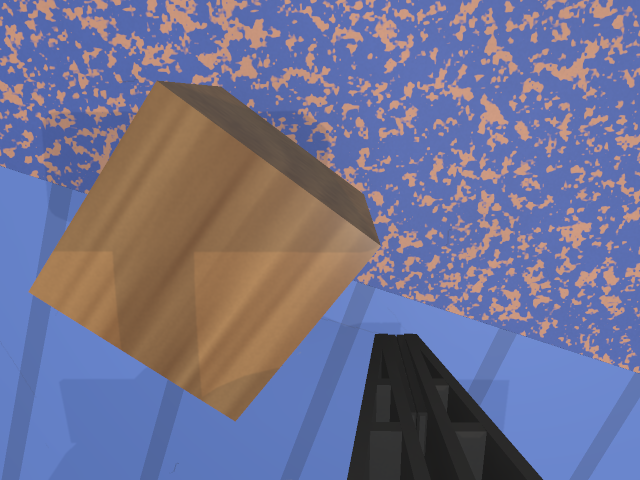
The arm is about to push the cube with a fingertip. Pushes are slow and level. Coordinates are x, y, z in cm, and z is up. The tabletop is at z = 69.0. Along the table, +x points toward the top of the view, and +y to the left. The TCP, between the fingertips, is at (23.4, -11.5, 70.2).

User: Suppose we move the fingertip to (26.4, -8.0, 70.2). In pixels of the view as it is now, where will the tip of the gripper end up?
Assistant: (276, 254)

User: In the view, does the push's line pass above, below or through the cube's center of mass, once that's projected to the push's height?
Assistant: Through it

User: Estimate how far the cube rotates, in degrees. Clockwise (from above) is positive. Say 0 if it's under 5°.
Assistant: 0
